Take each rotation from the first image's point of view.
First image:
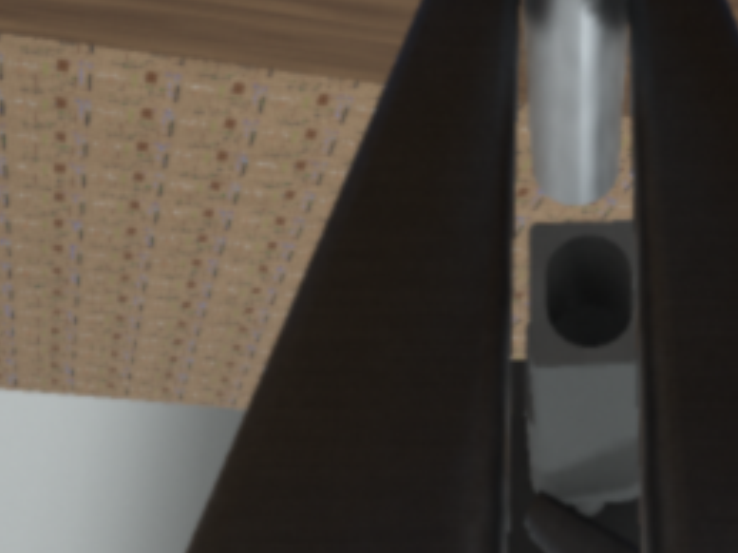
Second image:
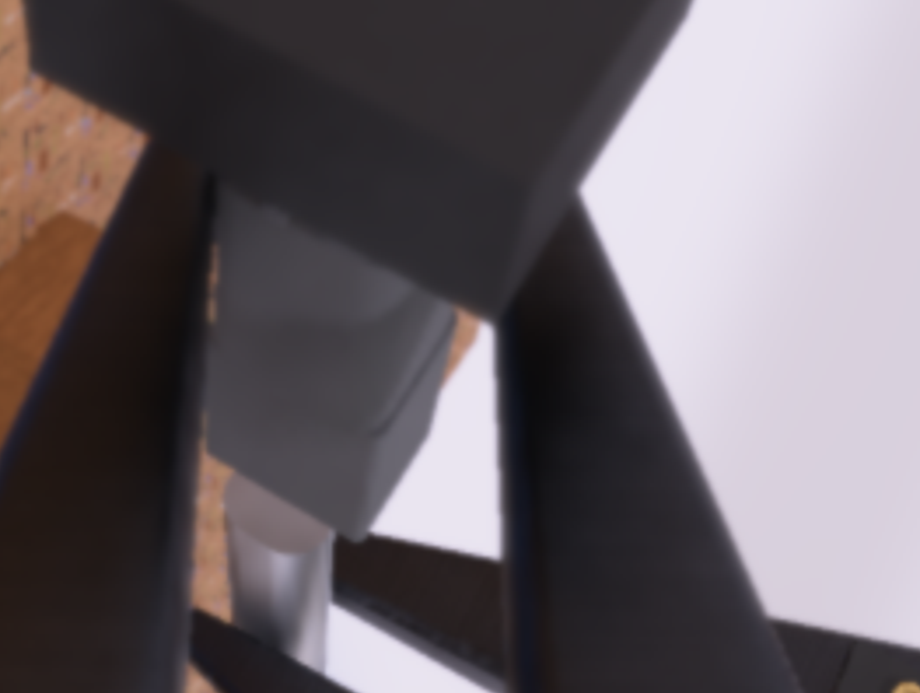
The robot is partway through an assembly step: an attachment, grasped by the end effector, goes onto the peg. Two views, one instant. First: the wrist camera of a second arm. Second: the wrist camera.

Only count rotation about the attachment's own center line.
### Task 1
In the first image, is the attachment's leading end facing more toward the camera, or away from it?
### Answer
toward

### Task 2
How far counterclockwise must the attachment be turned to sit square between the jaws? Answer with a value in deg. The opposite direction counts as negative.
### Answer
-30

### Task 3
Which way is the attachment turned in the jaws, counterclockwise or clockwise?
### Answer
counterclockwise
